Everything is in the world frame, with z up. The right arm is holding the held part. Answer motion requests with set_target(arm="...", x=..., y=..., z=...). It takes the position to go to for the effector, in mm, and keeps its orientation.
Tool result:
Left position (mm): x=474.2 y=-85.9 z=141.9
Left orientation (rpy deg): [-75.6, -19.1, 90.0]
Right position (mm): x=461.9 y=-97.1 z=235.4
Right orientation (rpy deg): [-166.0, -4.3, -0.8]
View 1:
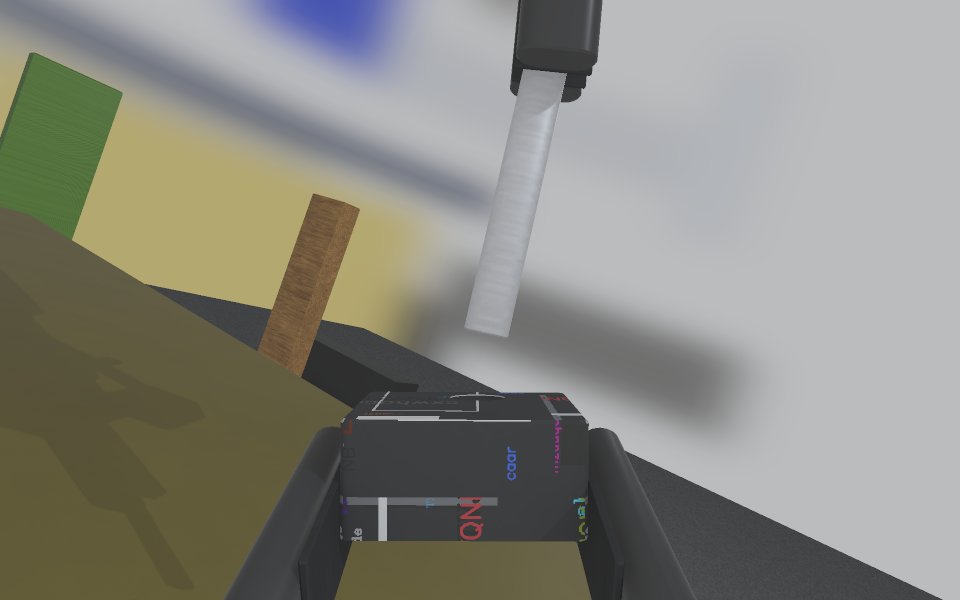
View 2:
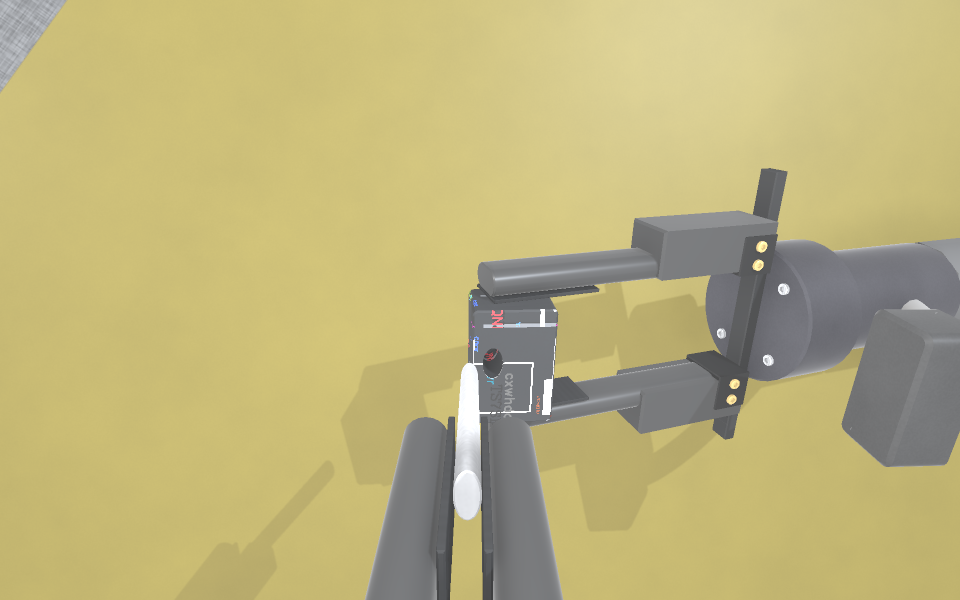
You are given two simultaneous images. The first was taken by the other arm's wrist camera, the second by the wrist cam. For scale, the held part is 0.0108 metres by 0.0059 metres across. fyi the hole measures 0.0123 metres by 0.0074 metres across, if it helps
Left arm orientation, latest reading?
[-75.6, -19.1, 90.0]
